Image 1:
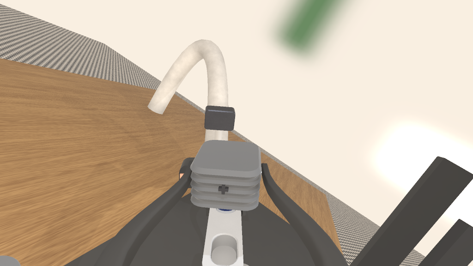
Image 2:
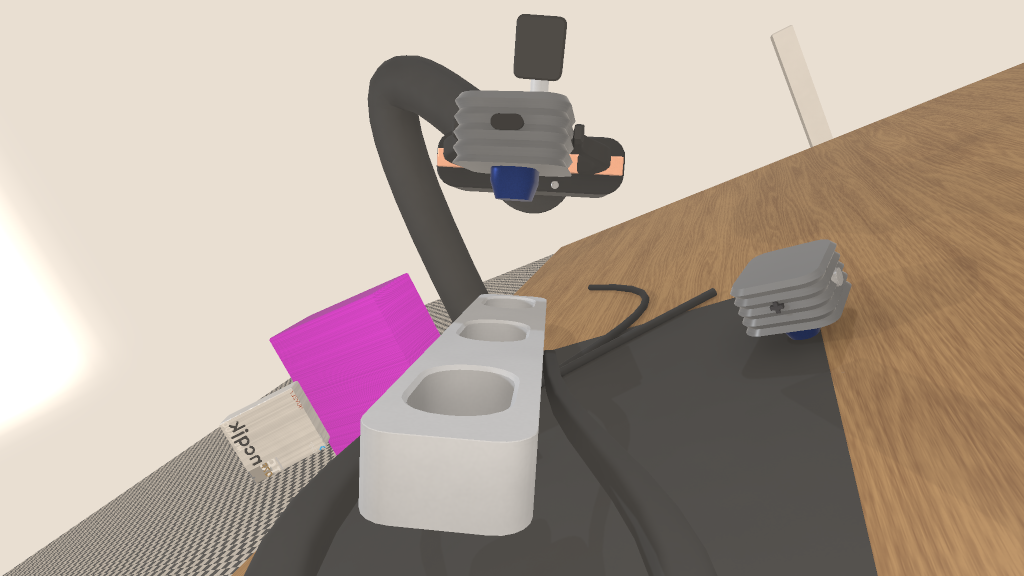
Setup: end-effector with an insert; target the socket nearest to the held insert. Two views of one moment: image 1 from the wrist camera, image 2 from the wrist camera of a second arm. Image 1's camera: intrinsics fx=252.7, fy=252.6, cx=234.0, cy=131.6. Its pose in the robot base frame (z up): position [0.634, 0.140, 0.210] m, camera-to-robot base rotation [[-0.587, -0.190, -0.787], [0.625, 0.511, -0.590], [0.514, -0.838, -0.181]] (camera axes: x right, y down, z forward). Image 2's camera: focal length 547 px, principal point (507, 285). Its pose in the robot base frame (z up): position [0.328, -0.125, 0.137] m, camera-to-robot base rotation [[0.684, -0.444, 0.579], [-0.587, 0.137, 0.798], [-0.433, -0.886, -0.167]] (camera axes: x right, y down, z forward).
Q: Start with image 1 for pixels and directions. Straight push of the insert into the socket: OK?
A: No. Turn the insert 5 degrees counterclockwise, as seen from its back end. Then slide it straight in.
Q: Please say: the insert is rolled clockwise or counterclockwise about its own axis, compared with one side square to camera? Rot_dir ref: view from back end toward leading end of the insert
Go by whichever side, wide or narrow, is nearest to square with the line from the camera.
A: clockwise
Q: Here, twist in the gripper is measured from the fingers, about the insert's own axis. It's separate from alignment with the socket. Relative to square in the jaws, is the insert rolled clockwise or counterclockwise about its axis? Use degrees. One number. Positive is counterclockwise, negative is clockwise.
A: -5
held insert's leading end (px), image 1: (226, 201)
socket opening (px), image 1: (224, 248)
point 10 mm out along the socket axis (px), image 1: (224, 238)
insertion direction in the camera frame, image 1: [-0.04, 0.95, 0.32]
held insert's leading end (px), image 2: (513, 199)
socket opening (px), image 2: (509, 301)
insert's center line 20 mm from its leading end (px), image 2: (516, 151)
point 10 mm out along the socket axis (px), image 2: (510, 278)
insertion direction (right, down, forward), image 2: [-0.06, 0.99, 0.12]
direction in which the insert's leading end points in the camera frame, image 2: [-0.06, 0.99, 0.12]
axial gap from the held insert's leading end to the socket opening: 43.4 mm
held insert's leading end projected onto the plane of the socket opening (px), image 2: (508, 301)
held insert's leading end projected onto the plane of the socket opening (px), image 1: (224, 248)
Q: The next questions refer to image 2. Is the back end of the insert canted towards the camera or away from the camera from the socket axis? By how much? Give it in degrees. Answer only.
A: 0 degrees
